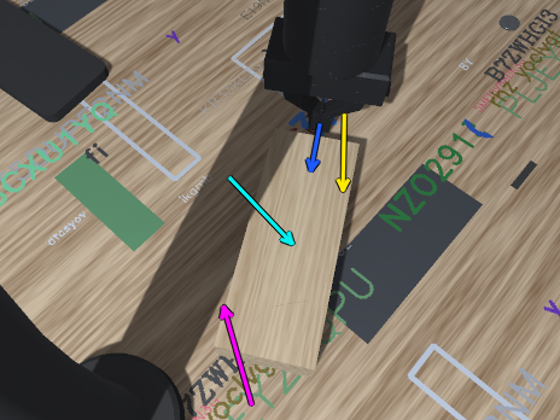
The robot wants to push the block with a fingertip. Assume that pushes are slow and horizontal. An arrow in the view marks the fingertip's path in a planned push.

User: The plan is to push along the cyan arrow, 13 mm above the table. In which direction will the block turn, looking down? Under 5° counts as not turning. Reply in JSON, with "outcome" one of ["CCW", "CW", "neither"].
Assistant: {"outcome": "CW"}
